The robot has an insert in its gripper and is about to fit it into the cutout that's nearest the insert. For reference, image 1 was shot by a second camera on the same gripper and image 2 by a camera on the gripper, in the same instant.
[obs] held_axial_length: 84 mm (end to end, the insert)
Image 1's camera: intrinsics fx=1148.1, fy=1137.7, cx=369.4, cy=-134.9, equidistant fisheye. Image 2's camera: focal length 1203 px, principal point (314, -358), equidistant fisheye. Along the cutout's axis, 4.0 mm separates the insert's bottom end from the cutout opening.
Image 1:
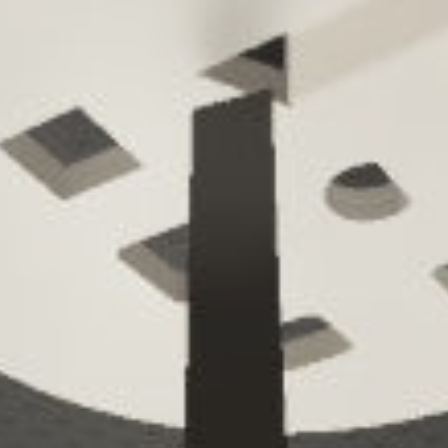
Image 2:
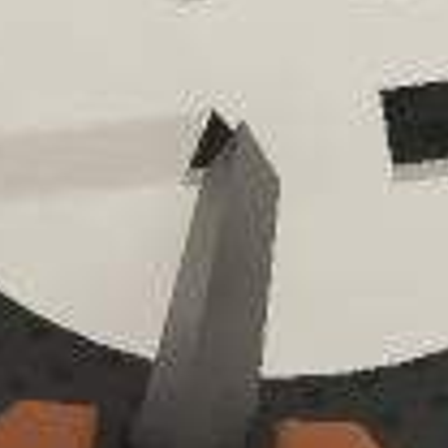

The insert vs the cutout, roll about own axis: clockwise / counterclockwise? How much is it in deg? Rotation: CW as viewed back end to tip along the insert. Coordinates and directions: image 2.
10° clockwise
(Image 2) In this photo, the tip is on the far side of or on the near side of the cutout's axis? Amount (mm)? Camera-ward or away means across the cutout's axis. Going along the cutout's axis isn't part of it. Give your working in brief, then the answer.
Image 2: tip at (241, 158), cutout at (222, 158)
Image 1: tip at (241, 113), cutout at (257, 72)
Let g be the gap along the axis, d the offset away from image 2's camera, and s the offset to the right in image 2
s ≈ 2.4 mm
In image 2 it looks -0.6 mm out along the axis: 0.41 g + 0.91 d - 0.02 s = -0.6
In image 1 it looks 4.8 mm out along the axis: 0.71 g - 0.7 d + 0.08 s = 4.8
Solving: g = 4.1 mm, d = -2.4 mm
So: 2.4 mm to the near side
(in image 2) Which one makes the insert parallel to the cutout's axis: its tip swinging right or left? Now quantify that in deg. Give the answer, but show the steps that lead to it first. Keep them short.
Tip at (241, 158)
50 mm back along its center line: (201, 370)
If it were straight, that would be at (186, 373)
The difference has a component of 13.9 px right
At about 11.48 px/mm, that's 13.9 / 11.48 = 1.2 mm
Its back end leans asin(1.2 / 50) = 1° that way, so its tip points left
So: 1° right
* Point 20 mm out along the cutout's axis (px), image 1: (264, 205)
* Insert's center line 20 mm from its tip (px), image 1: (242, 253)
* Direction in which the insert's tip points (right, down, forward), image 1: [-0.08, -0.59, 0.81]
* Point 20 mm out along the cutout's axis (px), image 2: (202, 225)
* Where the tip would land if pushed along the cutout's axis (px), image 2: (244, 146)
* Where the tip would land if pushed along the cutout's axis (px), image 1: (240, 88)
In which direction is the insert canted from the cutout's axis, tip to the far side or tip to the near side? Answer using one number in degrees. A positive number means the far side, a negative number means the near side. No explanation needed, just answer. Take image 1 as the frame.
-1
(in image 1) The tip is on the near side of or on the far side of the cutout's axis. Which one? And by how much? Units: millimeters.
2.7 mm to the far side
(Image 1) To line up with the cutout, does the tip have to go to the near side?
Yes
